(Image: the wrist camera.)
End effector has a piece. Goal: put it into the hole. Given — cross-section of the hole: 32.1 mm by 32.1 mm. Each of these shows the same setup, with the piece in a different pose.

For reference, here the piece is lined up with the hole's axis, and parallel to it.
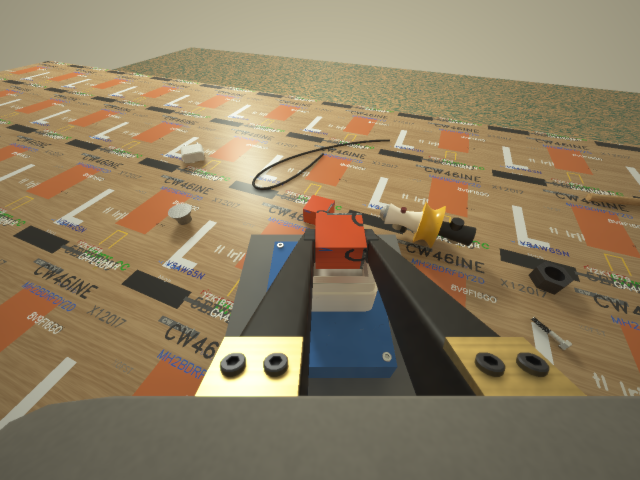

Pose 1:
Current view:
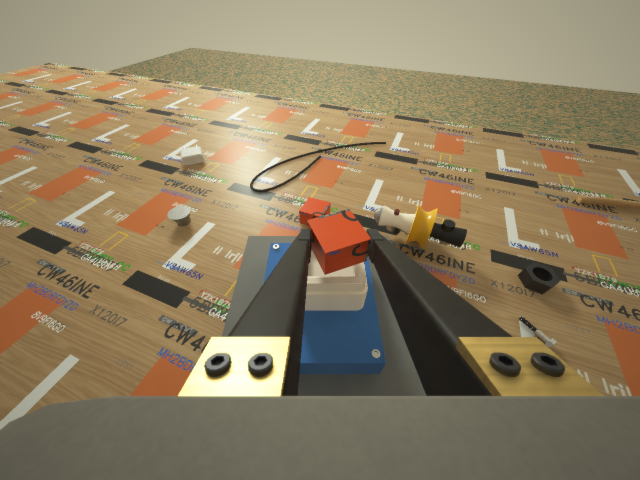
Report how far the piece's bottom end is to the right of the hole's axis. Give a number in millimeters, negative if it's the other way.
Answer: +4.3

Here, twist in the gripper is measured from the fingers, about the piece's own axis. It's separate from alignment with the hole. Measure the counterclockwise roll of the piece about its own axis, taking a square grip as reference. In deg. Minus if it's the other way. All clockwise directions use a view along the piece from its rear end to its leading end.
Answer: +22

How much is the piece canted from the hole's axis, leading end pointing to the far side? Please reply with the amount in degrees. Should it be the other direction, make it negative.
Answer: 0

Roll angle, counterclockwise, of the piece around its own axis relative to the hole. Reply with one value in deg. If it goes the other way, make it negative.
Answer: +22

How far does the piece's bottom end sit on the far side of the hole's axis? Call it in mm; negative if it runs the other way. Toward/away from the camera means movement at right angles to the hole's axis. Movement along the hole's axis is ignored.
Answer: -3.7

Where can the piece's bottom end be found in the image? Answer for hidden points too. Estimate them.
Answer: (336, 251)

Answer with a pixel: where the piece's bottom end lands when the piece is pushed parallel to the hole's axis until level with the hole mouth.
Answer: (335, 260)

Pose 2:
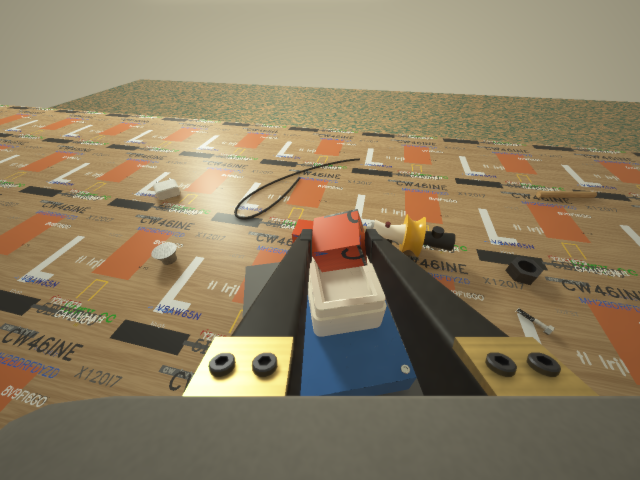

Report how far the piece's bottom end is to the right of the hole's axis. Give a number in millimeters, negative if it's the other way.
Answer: -1.4

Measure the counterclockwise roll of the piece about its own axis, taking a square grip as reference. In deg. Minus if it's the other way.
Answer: -3

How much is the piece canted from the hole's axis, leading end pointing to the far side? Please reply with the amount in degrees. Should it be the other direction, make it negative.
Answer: +7

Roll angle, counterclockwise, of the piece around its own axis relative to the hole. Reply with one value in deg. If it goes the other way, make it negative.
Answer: -13

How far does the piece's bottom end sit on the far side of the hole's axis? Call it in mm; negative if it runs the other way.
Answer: +5.5

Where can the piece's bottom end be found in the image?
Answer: (343, 250)

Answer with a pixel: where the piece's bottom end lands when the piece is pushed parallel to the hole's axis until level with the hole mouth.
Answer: (342, 270)
